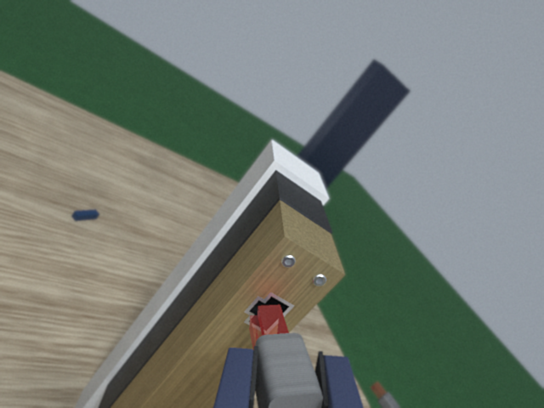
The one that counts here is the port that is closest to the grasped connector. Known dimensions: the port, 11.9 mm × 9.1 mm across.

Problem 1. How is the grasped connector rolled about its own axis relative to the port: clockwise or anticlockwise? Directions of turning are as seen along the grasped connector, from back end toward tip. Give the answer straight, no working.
Anticlockwise

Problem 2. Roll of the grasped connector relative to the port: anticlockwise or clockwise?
Anticlockwise

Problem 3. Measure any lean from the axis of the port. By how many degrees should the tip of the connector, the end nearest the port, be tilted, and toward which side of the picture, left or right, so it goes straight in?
8° to the right

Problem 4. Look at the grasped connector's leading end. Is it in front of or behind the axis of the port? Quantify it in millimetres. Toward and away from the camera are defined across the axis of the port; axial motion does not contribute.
1 mm behind

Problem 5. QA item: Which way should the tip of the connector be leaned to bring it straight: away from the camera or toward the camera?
The tip should be leaned 3° toward the camera.
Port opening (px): (268, 313)
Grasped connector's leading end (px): (267, 320)
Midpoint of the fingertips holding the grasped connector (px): (285, 368)
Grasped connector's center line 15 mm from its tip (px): (277, 357)
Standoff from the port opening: 2 mm
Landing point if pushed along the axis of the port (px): (267, 315)
